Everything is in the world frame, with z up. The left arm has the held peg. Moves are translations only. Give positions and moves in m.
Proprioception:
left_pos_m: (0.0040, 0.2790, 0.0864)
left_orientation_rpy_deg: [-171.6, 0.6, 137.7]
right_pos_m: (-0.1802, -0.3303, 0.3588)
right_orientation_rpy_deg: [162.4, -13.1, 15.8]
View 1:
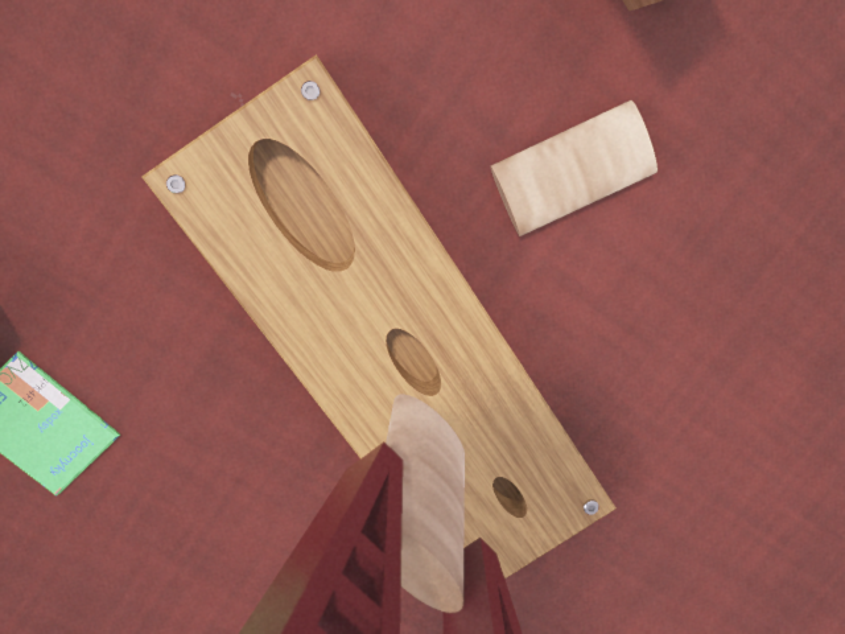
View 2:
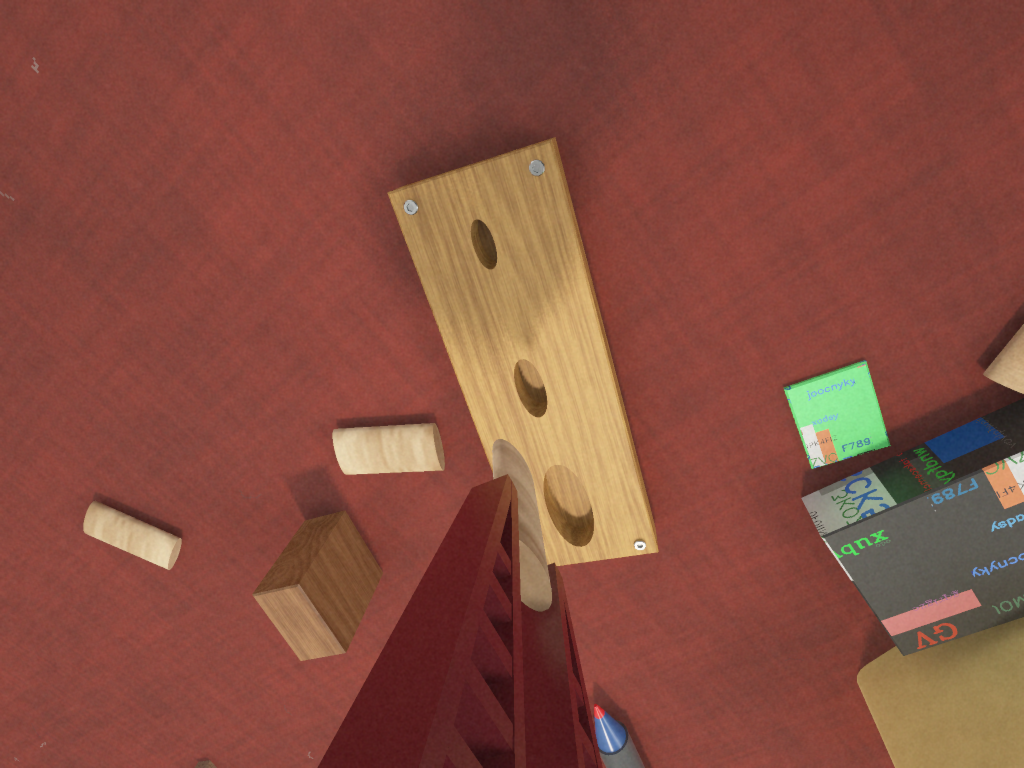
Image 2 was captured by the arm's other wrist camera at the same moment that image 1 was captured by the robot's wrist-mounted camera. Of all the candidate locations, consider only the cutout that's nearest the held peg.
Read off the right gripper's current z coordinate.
0.3588 m

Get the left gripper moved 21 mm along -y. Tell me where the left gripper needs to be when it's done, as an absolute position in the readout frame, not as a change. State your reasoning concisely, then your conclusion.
Now at (0.0040, 0.2790, 0.0864)
Move by (0.0000, -0.0210, 0.0000)
x: 0.0040 + 0.0000 = 0.0040
y: 0.2790 - 0.0210 = 0.2580
z: 0.0864 + 0.0000 = 0.0864
Answer: (0.0040, 0.2580, 0.0864)
